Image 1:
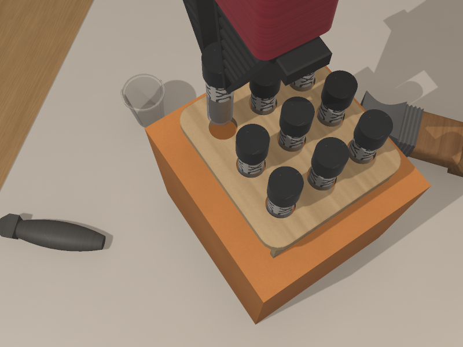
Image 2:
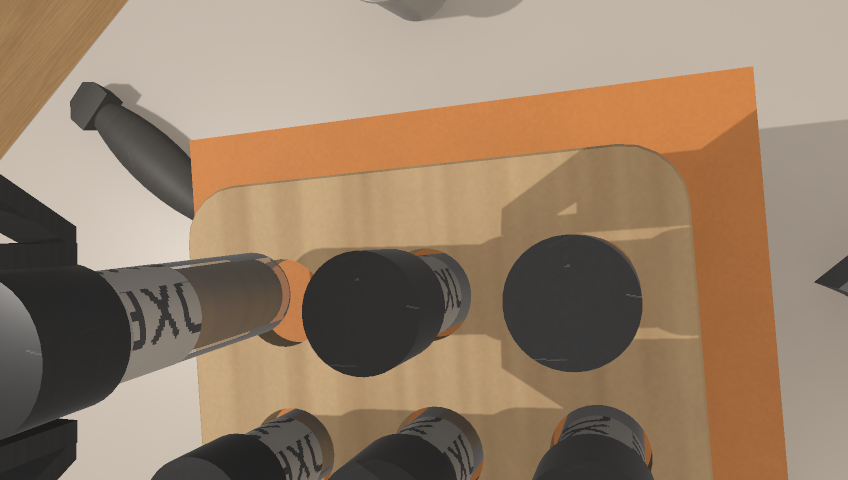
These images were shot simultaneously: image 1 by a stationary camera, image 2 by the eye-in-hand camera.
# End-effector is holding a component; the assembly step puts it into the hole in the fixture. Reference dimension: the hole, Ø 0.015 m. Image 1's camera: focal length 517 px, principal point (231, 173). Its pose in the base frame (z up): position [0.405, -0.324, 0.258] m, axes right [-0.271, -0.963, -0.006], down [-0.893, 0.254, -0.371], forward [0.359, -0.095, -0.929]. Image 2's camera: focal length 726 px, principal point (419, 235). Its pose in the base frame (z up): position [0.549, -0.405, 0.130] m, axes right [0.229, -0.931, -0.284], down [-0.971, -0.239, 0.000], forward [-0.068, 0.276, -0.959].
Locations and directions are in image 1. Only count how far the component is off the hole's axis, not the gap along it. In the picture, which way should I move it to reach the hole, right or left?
right
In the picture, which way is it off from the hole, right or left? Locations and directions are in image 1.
left
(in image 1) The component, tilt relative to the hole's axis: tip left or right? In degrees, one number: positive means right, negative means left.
-2
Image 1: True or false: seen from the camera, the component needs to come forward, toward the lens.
True
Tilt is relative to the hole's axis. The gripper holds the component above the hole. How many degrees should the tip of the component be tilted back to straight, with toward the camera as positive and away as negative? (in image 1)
+2°
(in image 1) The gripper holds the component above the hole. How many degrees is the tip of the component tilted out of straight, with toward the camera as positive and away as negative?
-2°
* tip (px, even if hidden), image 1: (220, 115)
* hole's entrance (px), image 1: (223, 126)
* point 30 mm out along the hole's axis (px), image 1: (221, 97)
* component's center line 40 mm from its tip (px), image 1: (220, 73)
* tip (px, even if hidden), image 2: (256, 292)
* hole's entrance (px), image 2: (283, 302)
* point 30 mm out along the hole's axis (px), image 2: (176, 323)
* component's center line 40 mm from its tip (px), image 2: (72, 335)
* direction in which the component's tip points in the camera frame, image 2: [0.27, -0.04, 0.96]
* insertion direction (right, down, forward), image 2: [0.28, 0.00, 0.96]
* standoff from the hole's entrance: 8.9 mm
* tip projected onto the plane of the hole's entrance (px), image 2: (282, 288)
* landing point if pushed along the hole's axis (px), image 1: (220, 123)
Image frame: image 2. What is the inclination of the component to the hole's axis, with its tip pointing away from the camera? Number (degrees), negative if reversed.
0
